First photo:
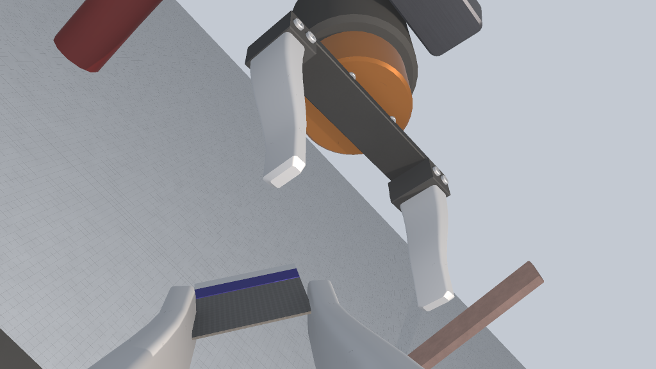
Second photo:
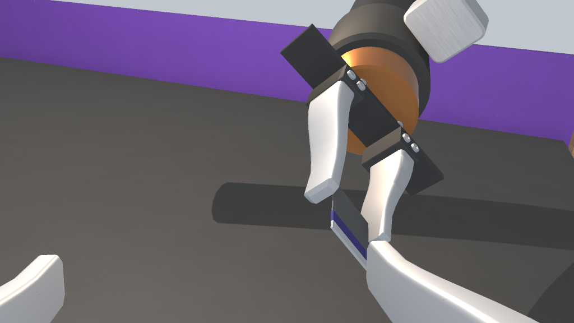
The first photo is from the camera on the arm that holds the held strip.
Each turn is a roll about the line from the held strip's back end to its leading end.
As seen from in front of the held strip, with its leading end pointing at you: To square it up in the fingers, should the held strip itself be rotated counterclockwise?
Yes
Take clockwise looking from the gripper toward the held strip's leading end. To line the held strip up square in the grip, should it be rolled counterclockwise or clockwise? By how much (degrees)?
Clockwise, 8°
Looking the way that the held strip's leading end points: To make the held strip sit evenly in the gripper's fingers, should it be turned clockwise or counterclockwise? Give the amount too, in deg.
Clockwise, 8°
